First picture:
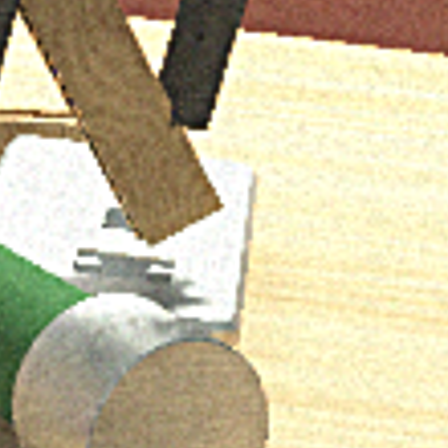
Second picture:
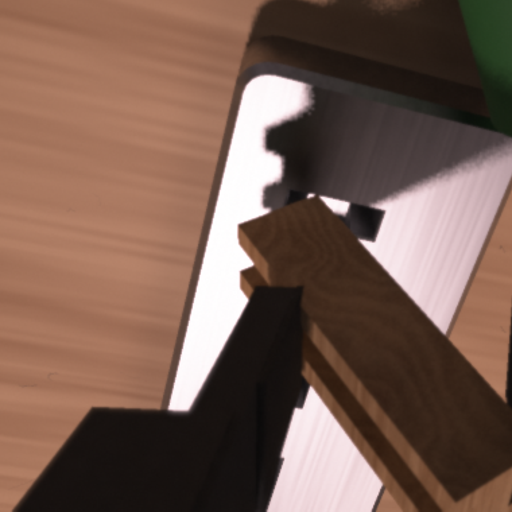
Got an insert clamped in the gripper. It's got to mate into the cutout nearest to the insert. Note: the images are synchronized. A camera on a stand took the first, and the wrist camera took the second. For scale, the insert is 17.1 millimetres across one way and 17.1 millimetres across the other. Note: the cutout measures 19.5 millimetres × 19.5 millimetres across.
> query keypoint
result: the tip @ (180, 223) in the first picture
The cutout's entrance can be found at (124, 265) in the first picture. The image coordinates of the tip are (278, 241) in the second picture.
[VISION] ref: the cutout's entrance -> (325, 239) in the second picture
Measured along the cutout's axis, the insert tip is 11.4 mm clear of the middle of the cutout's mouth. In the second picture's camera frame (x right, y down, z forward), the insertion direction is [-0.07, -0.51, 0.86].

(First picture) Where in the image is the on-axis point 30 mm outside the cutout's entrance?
(142, 122)

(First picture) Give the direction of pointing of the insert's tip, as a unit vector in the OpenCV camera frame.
[0.46, 0.88, 0.12]

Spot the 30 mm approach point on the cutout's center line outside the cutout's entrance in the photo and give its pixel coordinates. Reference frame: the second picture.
(320, 334)

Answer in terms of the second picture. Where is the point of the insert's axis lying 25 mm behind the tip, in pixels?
(347, 326)

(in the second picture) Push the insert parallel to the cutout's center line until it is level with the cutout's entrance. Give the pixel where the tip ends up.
(282, 209)

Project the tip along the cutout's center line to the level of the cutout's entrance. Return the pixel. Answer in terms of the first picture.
(173, 277)

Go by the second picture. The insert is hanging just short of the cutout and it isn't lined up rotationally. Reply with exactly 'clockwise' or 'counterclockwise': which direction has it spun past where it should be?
counterclockwise

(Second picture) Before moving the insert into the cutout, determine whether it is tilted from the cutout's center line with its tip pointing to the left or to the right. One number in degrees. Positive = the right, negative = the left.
-33

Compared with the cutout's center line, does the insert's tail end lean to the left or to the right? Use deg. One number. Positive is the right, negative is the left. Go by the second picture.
33

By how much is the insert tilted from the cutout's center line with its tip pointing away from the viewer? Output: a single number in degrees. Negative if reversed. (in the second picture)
-7

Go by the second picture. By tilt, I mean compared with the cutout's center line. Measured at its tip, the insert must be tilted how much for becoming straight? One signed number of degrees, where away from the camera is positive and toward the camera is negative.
+7°

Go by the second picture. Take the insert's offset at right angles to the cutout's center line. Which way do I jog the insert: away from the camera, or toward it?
away

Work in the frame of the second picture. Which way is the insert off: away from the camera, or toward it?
toward

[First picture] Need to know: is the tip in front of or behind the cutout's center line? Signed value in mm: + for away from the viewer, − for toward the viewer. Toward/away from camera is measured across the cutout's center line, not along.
-5

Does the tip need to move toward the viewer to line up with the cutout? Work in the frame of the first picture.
no
